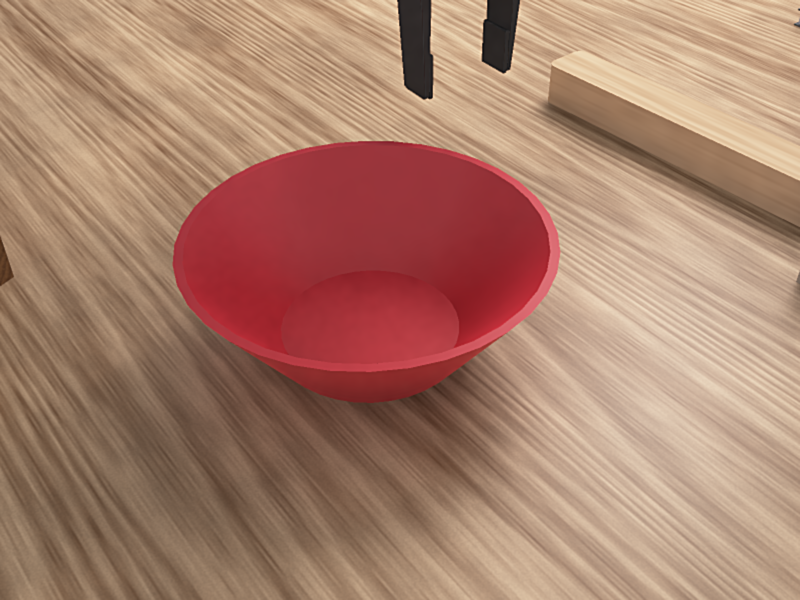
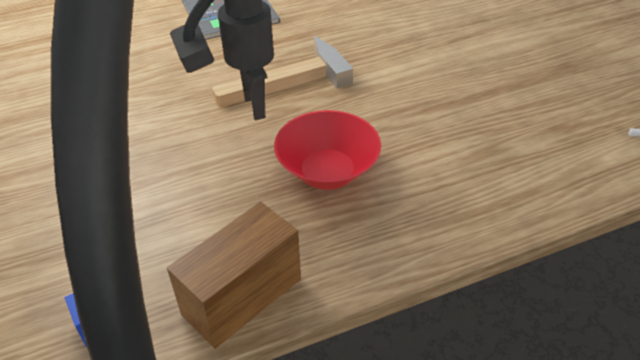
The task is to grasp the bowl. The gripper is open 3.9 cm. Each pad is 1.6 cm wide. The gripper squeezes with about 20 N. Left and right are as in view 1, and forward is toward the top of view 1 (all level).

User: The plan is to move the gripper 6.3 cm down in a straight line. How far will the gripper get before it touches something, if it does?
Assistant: About 5.3 cm
